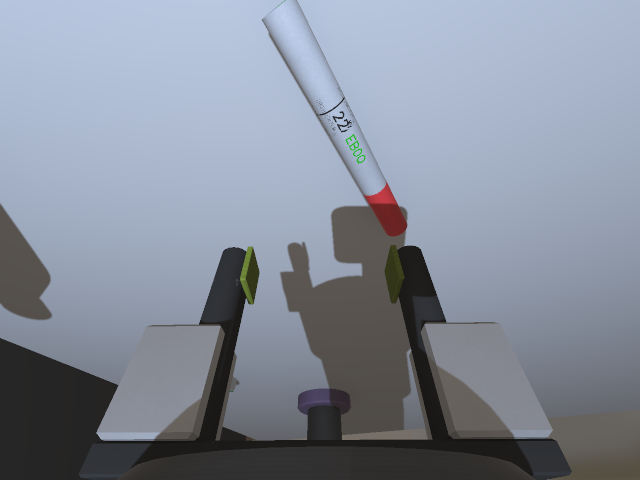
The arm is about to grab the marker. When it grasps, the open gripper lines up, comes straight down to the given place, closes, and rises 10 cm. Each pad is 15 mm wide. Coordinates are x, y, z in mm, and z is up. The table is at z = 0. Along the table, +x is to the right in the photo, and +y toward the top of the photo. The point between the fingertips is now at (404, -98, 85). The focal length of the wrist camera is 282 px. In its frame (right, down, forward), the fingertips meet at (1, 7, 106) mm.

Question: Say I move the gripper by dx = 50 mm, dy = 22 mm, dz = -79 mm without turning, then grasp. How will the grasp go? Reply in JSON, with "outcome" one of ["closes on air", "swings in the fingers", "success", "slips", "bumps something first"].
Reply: {"outcome": "bumps something first"}

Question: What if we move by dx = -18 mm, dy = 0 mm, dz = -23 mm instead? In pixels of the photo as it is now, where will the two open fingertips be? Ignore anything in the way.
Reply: (223, 219) and (336, 218)

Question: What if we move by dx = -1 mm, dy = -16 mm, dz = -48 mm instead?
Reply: (273, 212) and (364, 211)

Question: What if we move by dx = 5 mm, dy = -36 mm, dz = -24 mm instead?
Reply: (283, 270) and (376, 269)

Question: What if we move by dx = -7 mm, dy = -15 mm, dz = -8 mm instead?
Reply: (248, 270) and (361, 268)
